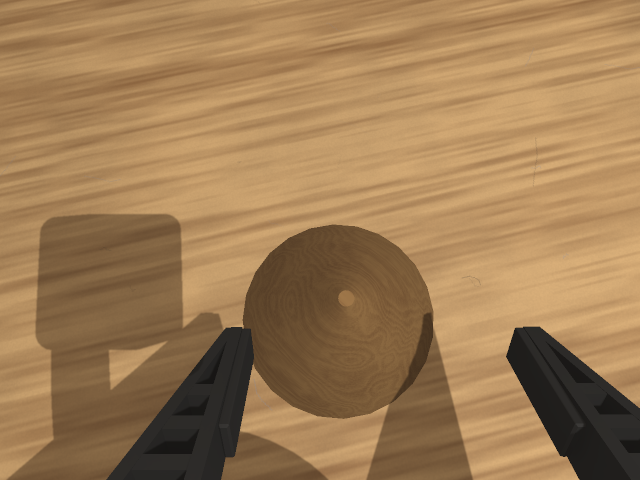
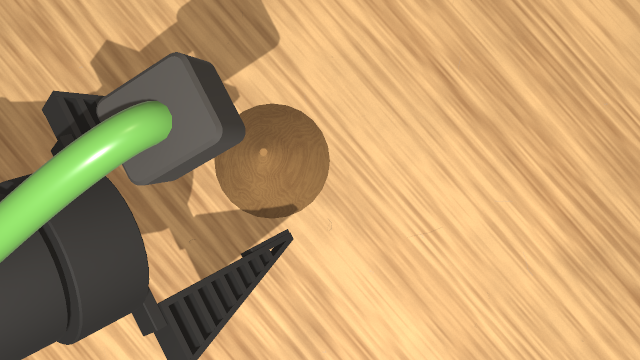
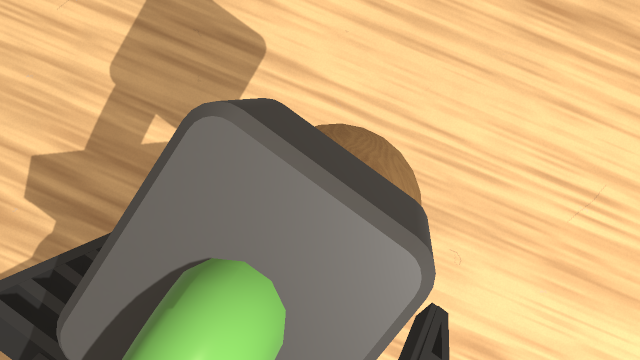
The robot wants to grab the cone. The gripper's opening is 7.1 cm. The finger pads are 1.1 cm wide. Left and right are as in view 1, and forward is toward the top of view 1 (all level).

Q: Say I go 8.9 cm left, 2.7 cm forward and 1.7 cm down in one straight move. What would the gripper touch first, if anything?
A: The cone
